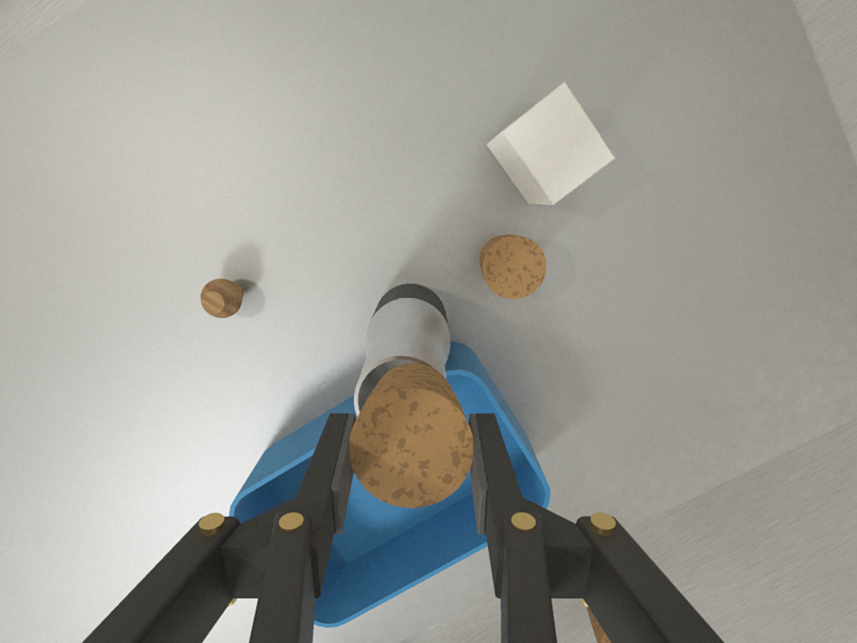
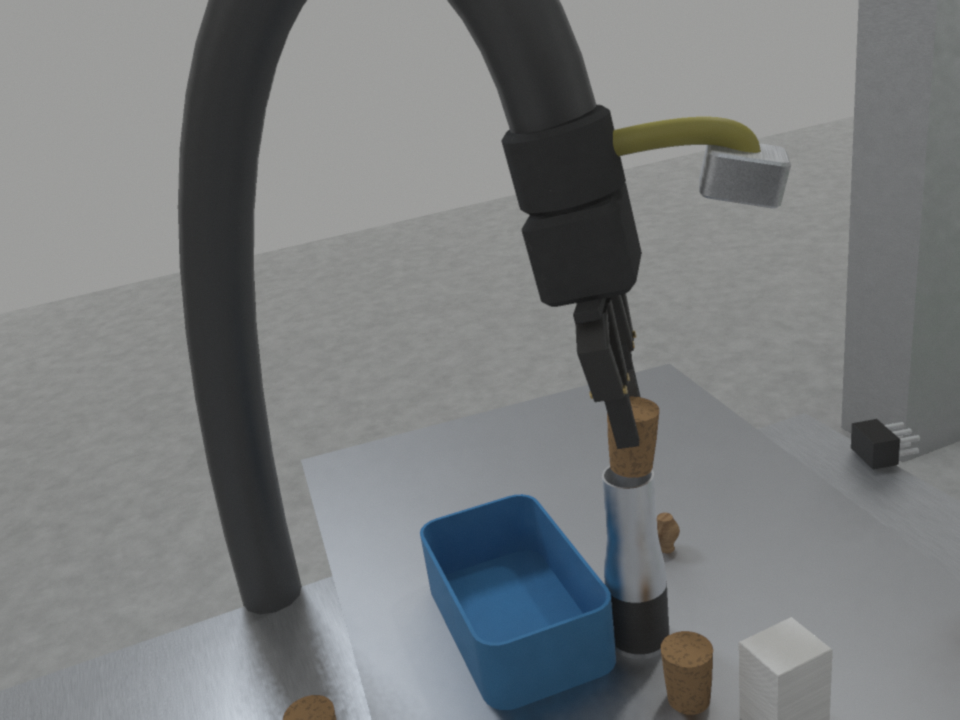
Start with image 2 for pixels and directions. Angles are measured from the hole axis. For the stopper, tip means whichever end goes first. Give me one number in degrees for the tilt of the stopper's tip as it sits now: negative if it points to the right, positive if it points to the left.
+5°
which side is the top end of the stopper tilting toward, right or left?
right
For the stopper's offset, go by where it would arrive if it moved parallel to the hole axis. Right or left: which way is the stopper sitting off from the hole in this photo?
right
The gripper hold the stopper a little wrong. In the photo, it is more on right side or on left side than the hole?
Right side
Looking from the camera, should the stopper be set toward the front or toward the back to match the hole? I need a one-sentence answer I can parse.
It should be set toward the back.
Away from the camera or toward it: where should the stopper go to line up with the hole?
Away from it
